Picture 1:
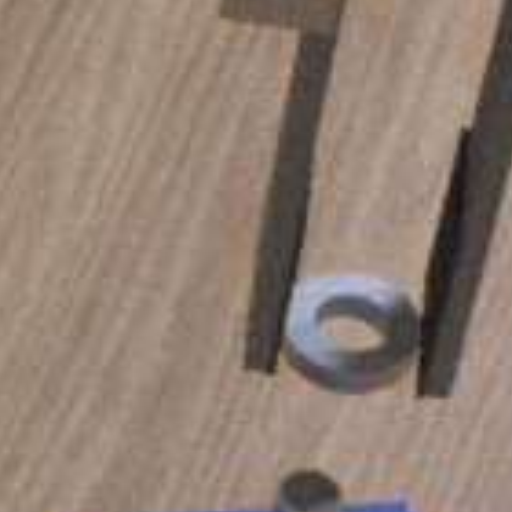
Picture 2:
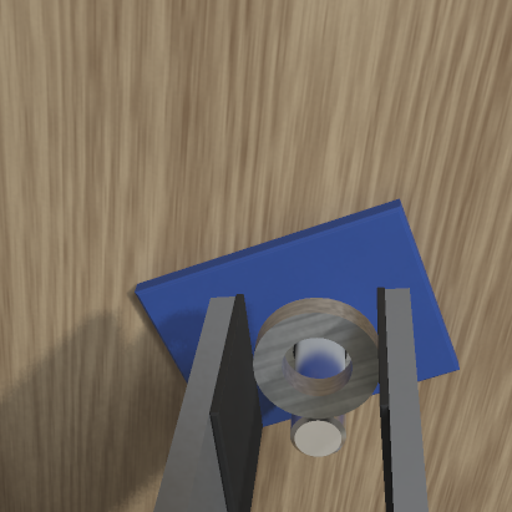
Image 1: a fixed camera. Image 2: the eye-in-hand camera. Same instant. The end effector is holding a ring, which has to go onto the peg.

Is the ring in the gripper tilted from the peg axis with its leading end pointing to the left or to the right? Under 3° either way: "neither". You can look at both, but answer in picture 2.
neither
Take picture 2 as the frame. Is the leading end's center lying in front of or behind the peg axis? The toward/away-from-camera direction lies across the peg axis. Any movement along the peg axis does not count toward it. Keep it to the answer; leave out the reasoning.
In front
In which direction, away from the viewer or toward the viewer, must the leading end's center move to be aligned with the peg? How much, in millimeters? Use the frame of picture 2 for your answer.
Away, 21.6 mm
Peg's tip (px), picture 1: (311,492)
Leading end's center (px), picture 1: (346,344)
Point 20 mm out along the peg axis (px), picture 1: (338,393)
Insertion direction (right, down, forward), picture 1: [-0.03, 0.58, 0.81]
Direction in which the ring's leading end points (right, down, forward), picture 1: [-0.02, 0.61, 0.80]
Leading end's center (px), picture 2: (318,350)
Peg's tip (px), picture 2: (318,438)
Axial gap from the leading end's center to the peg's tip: 5.6 mm
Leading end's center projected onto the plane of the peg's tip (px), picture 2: (318,329)
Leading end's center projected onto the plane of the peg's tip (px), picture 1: (338,372)
